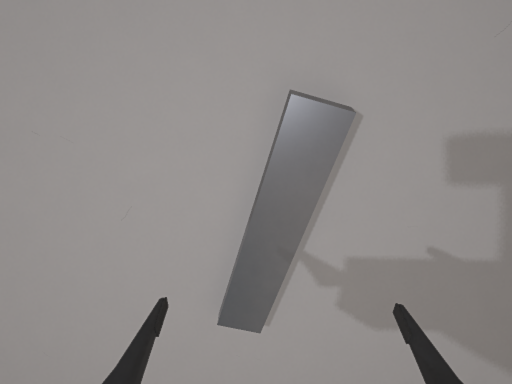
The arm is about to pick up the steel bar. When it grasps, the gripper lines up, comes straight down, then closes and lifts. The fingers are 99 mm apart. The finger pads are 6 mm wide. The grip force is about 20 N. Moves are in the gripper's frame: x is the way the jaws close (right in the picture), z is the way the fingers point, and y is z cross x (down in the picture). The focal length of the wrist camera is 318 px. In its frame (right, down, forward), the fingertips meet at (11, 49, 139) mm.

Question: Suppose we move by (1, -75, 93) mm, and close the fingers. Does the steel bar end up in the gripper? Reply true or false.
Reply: false

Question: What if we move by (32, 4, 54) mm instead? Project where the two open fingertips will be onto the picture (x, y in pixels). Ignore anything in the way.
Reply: (246, 234) and (414, 238)

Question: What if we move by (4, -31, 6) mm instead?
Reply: (173, 237) and (416, 242)
